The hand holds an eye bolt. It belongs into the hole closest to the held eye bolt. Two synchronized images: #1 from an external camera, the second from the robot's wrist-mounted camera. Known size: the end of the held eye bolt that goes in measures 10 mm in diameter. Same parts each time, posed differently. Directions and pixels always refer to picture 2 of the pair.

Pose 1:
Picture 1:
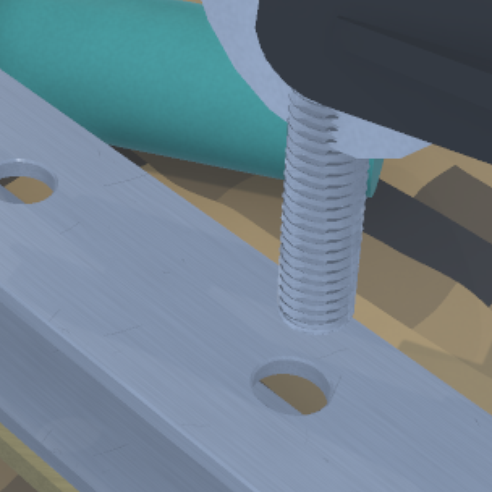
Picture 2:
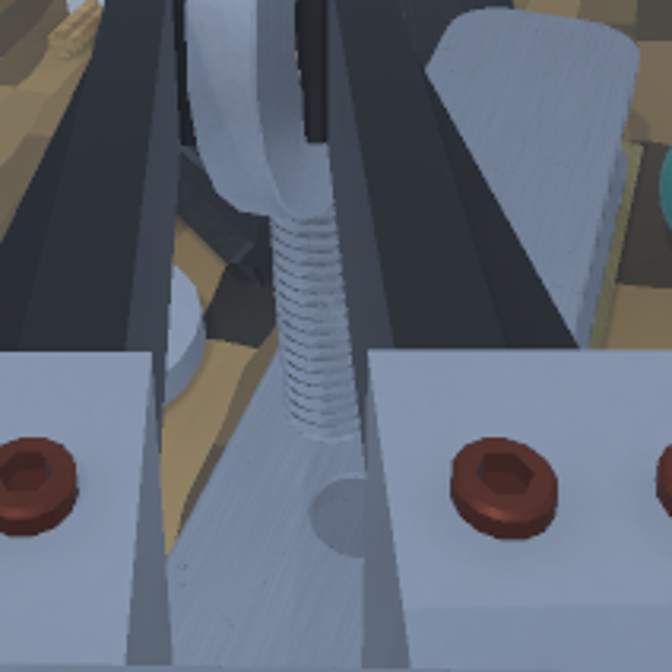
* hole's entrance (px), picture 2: (359, 514)

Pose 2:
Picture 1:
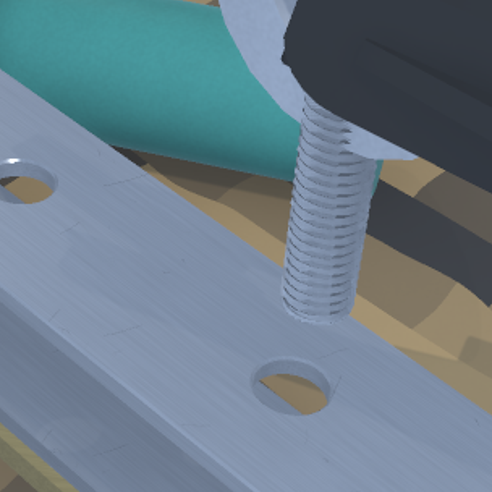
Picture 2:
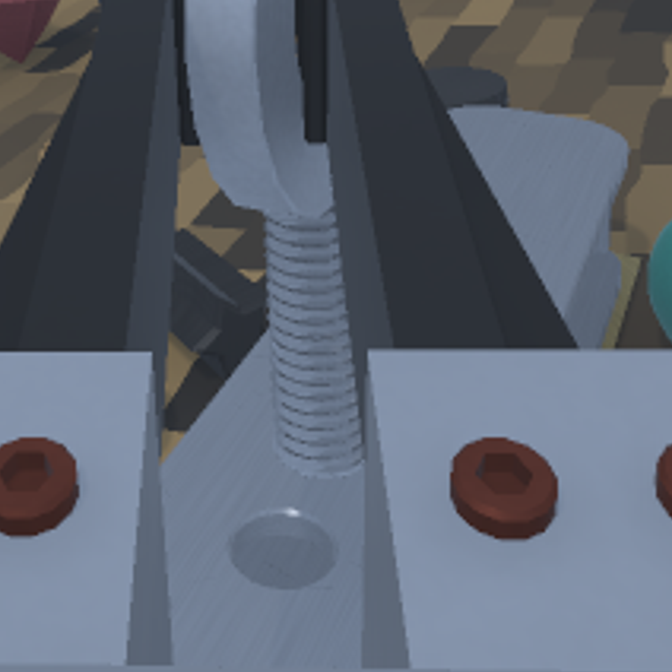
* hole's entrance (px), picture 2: (282, 547)

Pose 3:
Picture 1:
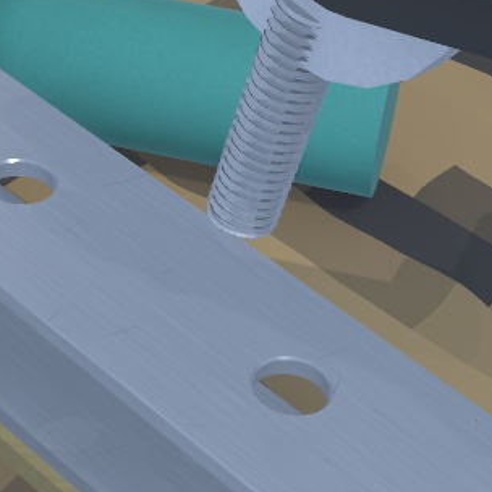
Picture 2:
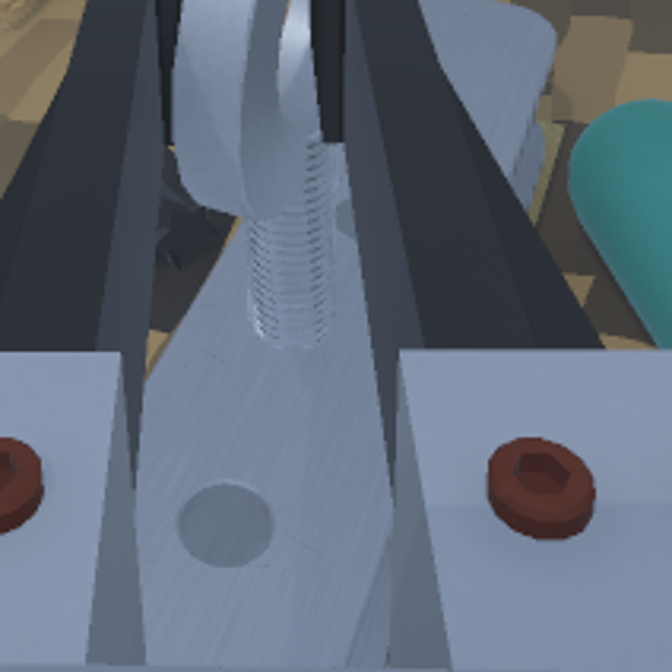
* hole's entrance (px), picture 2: (225, 521)

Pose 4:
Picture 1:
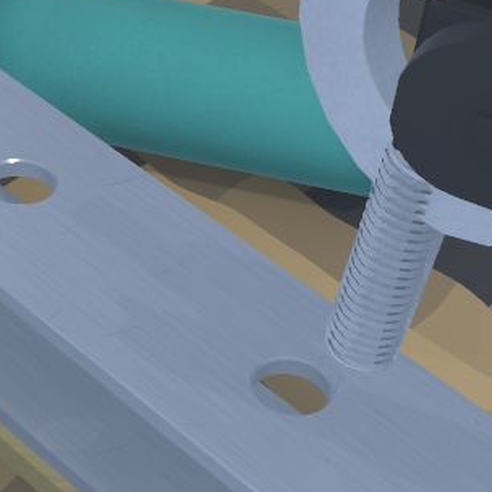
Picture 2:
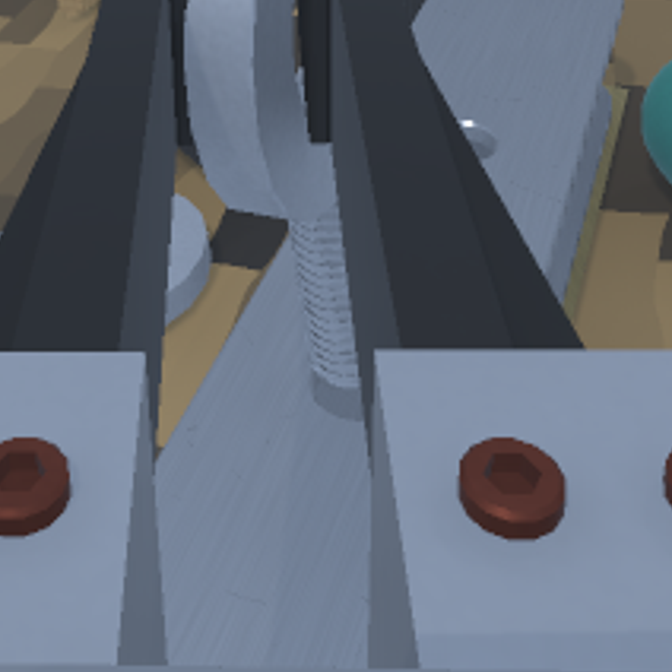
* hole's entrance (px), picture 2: (355, 384)

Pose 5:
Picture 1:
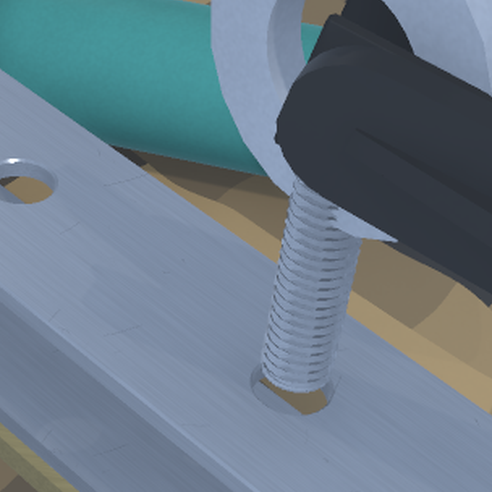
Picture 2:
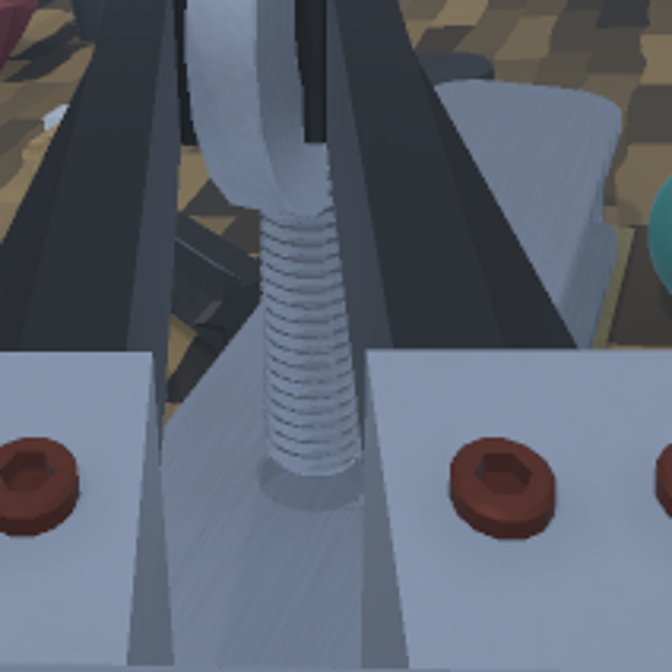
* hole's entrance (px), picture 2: (311, 473)

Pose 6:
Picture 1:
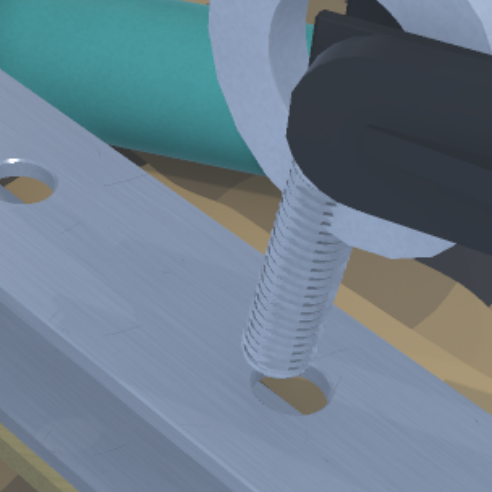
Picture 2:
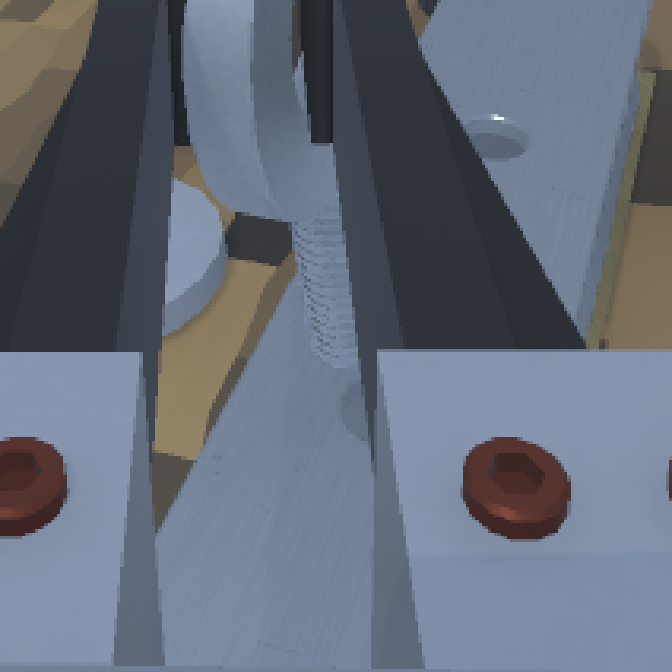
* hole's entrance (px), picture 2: (387, 407)
